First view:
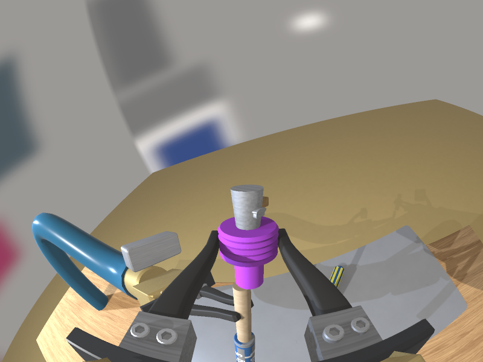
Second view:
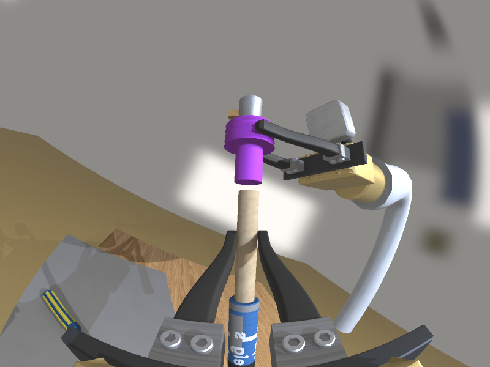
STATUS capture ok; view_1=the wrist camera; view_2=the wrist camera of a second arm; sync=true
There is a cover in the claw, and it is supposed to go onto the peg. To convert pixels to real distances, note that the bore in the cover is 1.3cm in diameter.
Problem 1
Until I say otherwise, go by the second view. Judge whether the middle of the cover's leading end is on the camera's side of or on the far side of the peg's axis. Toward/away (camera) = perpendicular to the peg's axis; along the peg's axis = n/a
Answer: Far side

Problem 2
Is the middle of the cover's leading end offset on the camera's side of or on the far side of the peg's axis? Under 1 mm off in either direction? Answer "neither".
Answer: Far side

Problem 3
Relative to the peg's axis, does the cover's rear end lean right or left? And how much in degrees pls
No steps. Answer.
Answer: 0.0°

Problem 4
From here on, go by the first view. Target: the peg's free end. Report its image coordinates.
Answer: [241, 285]

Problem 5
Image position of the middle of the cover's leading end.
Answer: [249, 280]

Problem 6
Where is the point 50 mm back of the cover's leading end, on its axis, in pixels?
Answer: [247, 205]

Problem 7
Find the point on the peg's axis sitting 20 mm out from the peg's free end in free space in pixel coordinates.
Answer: [240, 261]

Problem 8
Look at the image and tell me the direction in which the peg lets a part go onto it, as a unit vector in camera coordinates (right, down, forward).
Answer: [0.04, 0.98, 0.18]

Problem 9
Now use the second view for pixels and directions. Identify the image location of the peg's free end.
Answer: [248, 191]

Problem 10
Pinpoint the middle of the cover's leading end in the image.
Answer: [248, 182]

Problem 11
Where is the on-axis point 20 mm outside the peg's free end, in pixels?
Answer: [249, 159]

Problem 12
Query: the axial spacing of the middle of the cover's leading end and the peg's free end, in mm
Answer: 6 mm

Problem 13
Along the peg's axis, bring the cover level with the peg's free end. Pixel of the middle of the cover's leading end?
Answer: [247, 192]

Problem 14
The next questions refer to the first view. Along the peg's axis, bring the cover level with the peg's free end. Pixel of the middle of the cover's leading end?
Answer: [249, 287]
